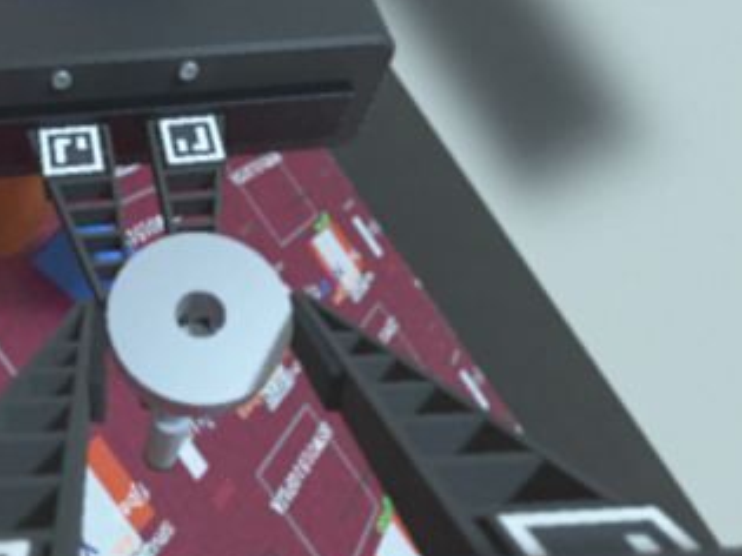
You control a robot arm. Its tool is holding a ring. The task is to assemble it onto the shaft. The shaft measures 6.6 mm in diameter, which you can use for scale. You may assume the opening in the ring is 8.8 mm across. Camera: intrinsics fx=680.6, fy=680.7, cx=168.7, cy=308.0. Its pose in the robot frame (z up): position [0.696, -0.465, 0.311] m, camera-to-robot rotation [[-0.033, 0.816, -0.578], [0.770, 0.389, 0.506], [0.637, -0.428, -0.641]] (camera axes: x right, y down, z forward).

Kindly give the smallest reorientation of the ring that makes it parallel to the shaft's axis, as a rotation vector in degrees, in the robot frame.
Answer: [0, 0, 0]
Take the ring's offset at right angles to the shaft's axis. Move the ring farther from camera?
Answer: No
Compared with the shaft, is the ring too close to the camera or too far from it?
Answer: Too far
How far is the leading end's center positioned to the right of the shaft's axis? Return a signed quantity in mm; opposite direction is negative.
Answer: 0
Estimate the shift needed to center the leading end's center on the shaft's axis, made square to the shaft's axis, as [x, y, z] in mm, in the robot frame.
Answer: [0.8, 0.2, -0.1]
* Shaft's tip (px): [194, 340]
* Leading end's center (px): [194, 335]
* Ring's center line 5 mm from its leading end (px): [197, 325]
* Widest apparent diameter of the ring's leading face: 171 px
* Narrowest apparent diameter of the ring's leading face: 158 px
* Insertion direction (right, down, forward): [-0.07, 0.39, 0.92]
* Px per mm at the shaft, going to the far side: 5.1
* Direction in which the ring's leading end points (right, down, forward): [-0.07, 0.39, 0.92]
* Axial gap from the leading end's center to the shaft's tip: 0 mm
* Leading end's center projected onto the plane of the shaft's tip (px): [194, 336]
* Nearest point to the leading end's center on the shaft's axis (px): [194, 339]
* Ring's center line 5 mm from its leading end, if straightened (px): [197, 325]
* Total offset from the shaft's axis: 1 mm
